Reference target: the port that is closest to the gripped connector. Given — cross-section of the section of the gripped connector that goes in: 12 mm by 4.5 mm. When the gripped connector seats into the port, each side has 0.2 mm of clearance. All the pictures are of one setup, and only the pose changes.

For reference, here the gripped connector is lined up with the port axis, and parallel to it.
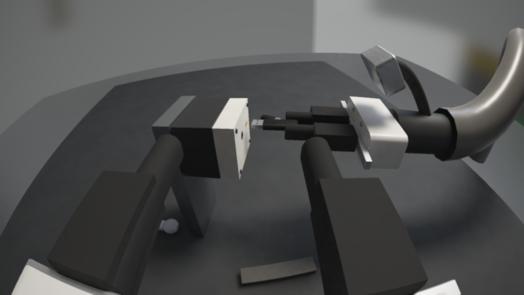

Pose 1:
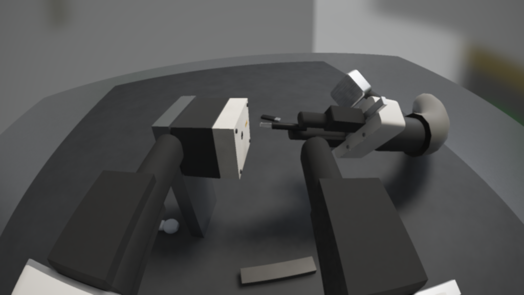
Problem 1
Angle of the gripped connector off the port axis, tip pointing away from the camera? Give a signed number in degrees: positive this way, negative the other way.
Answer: -3
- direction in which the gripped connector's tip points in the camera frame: [-1.00, -0.06, 0.06]

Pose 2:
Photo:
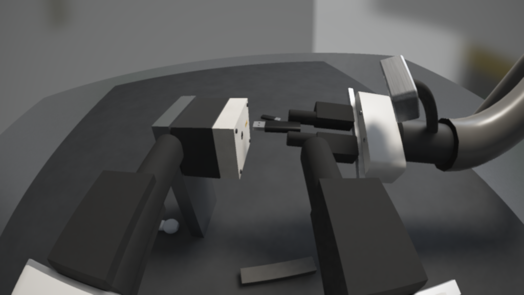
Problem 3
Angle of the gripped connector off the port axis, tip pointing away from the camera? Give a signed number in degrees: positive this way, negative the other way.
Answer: 0
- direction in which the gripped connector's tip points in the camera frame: [-0.99, -0.05, 0.11]

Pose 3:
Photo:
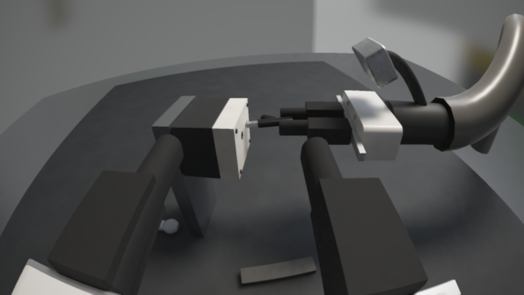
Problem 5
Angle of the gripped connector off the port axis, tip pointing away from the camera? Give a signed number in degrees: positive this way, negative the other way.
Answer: -6
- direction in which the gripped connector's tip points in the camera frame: [-1.00, 0.09, 0.03]

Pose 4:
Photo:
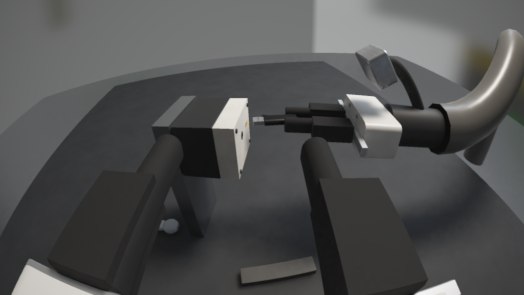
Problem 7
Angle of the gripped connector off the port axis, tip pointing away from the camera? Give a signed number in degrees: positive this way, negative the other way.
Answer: -11
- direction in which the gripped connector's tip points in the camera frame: [-1.00, 0.06, -0.06]
